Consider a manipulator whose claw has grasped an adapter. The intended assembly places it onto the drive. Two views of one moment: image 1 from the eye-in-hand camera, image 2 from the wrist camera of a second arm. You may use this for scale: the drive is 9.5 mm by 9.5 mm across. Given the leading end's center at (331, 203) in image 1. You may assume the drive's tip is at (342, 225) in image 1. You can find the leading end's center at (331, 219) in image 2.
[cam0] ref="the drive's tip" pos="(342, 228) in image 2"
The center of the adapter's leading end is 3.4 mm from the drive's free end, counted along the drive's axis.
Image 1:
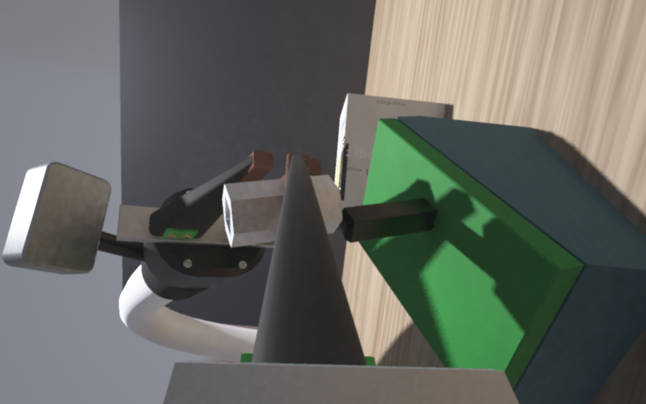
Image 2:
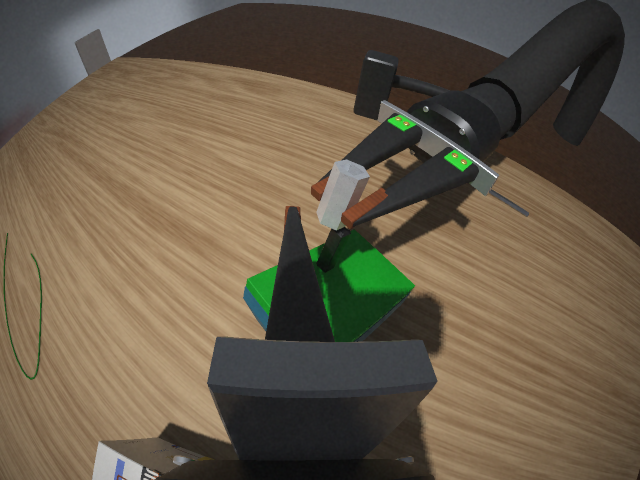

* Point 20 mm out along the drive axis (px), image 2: (353, 203)
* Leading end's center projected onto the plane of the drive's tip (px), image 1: (340, 202)
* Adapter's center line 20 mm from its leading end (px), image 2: (342, 192)
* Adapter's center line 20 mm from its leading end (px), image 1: (276, 210)
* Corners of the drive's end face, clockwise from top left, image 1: (339, 210), (348, 223), (345, 241), (337, 228)
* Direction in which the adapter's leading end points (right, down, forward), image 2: [-0.26, 0.71, 0.65]
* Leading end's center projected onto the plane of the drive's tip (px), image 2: (330, 223)
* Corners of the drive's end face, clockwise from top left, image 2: (333, 226), (342, 222), (350, 230), (342, 234)
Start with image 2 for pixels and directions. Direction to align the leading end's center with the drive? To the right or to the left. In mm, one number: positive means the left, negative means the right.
-8
